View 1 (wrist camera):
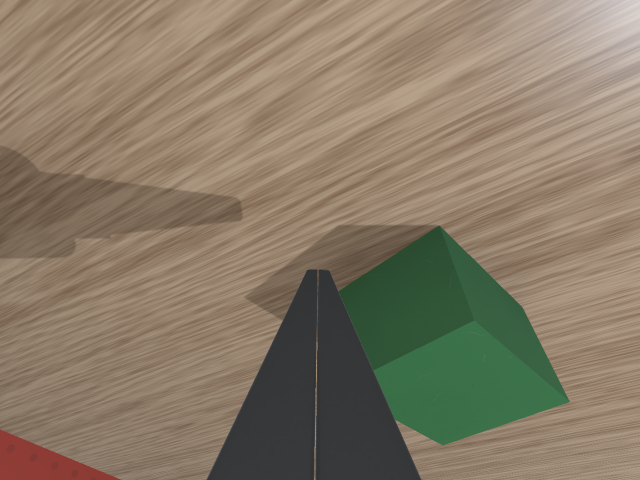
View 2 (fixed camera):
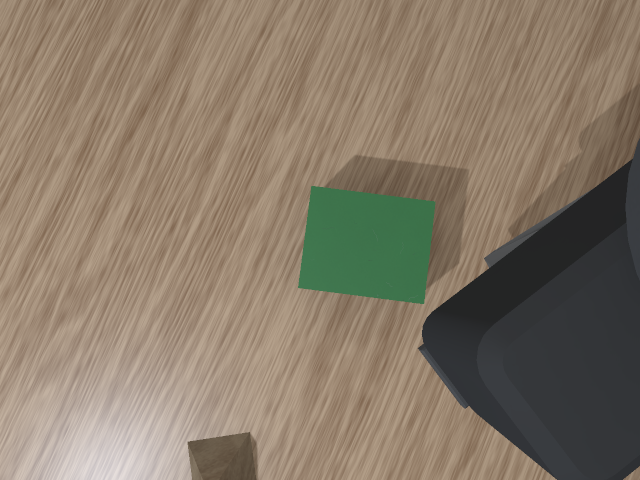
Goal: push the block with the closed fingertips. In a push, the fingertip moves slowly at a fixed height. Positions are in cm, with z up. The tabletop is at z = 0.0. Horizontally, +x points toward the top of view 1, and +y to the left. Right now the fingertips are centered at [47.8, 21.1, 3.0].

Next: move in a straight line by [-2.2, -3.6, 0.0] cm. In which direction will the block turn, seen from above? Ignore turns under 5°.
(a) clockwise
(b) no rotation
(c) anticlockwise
a
